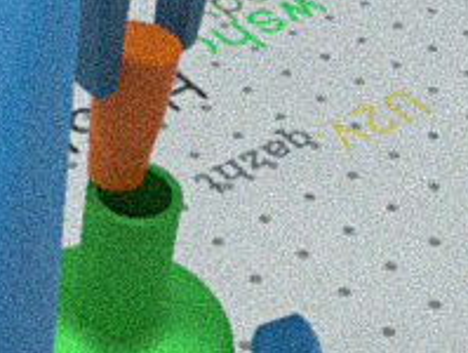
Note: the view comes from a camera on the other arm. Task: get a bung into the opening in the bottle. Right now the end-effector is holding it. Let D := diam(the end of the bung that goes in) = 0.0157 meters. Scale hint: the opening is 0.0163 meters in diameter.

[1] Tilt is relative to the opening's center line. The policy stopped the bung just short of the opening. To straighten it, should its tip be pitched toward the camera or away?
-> Its tip should be pitched away from the camera.
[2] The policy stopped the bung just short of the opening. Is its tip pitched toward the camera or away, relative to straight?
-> Its tip is pitched toward the camera.
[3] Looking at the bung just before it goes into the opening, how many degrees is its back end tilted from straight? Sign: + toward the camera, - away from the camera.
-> -4°
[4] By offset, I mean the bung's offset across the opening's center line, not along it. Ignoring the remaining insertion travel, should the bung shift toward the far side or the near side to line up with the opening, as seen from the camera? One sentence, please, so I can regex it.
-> It should shift toward the near side.
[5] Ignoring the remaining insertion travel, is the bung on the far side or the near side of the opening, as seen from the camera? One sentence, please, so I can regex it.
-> It is on the far side.
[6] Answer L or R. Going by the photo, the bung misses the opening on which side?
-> L
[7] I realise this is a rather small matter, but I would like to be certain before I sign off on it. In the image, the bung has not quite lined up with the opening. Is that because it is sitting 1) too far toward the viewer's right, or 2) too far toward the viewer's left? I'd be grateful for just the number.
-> 2
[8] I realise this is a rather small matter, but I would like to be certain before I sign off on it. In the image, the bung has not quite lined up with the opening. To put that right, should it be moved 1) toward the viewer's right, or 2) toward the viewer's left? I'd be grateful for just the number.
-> 1
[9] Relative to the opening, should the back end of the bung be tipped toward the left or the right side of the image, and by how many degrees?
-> Toward the left side, 3 degrees
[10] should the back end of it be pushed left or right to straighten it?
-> left
